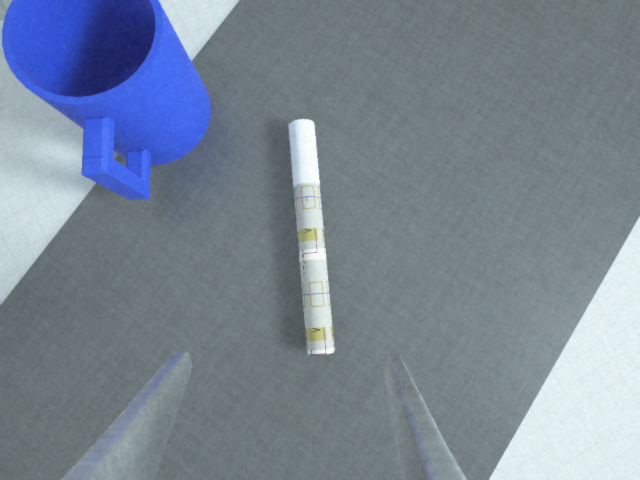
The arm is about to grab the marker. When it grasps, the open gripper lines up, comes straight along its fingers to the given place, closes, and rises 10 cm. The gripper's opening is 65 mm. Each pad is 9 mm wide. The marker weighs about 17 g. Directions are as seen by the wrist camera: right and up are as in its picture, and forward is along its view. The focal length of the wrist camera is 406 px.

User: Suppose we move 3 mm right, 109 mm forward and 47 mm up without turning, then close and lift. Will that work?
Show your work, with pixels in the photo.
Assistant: Open fingertips: [253, 229] and [361, 230]
Their height above the table: 9 mm
Way in: clear.
The fingers overlap it by 11 mm from their tips.
Width at the pads: 15 mm
Once gripped, the pads press on it about 10° from head-on.
Weight: about 17 g
Center of mass: [310, 233]
The pads can hold that.
Answer: Yes
